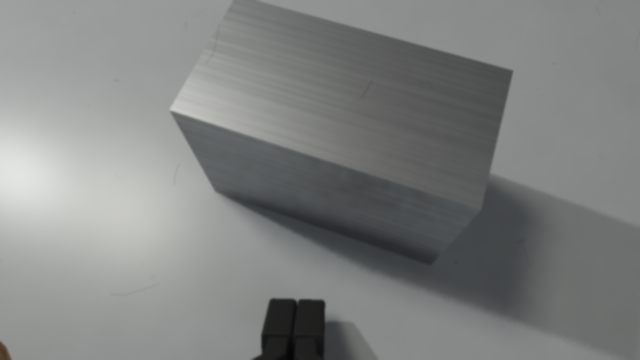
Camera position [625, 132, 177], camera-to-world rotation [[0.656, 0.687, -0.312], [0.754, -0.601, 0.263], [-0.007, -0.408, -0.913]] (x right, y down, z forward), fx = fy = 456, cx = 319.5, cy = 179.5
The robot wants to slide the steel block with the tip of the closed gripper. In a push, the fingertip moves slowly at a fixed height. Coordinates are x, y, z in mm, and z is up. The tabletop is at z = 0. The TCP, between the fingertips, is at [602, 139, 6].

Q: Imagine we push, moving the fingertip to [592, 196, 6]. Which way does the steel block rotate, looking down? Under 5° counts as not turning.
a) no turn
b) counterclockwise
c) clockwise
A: b
